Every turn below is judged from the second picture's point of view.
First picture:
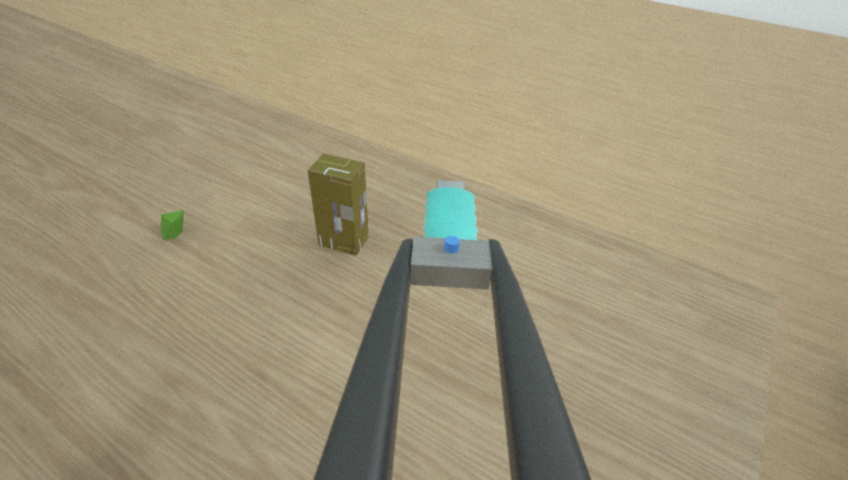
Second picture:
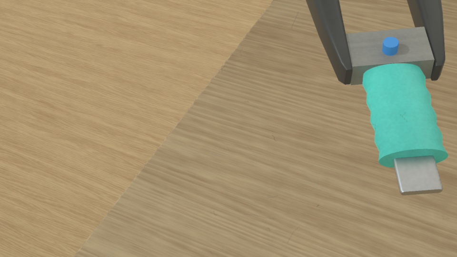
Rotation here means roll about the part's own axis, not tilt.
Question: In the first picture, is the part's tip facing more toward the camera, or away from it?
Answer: away
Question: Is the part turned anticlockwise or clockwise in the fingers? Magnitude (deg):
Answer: 3.5° anticlockwise
